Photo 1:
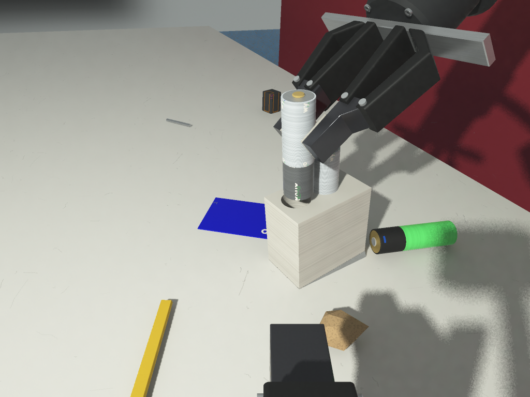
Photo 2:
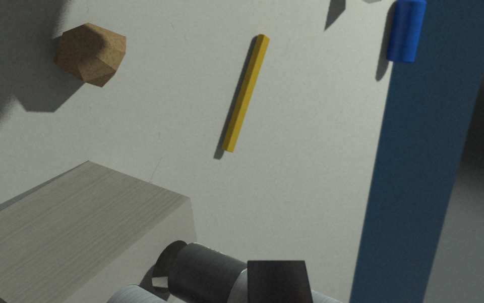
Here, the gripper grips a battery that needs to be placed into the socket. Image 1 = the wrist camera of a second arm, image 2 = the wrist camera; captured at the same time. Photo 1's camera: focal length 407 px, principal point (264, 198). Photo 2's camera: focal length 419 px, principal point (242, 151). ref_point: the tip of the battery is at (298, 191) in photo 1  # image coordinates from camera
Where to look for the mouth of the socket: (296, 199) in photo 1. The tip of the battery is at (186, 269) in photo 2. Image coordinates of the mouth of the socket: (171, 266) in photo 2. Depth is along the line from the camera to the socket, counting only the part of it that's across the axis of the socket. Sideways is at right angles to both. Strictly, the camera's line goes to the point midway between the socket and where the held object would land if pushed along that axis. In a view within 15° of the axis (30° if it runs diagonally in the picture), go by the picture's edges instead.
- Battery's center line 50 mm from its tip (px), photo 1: (298, 126)
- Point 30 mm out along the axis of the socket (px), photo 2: (234, 297)
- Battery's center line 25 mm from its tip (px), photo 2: (240, 294)
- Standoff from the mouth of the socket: 7.8 mm
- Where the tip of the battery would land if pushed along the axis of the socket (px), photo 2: (170, 261)
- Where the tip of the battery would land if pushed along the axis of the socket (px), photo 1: (298, 201)
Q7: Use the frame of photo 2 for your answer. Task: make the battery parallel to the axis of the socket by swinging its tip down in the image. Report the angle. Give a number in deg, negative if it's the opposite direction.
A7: -1
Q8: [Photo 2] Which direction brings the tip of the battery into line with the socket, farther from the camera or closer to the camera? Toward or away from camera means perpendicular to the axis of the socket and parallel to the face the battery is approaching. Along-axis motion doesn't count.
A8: Farther
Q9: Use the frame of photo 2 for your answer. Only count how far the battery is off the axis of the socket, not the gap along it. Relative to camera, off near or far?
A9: Near
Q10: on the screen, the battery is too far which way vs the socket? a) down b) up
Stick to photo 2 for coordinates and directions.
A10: b
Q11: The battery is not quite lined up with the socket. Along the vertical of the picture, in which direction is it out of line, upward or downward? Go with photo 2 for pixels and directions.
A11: Upward
